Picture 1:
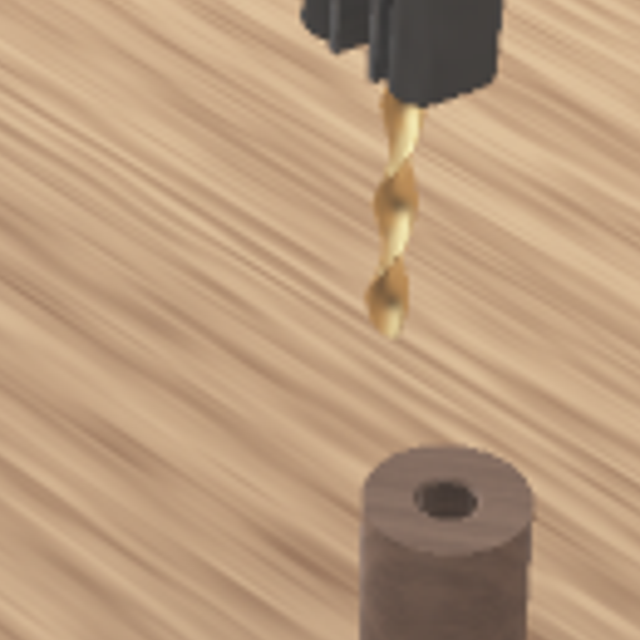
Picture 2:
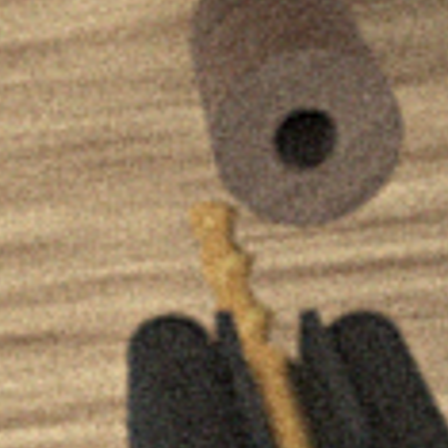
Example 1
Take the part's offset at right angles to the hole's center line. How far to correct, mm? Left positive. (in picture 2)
-9.7 mm
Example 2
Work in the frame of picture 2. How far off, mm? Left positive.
9.7 mm
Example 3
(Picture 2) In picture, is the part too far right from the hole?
No
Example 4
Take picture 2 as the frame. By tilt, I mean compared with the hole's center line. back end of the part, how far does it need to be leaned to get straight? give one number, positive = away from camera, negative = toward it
+2°
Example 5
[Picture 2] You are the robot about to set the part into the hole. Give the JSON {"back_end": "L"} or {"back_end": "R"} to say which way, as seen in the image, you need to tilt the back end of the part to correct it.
{"back_end": "L"}
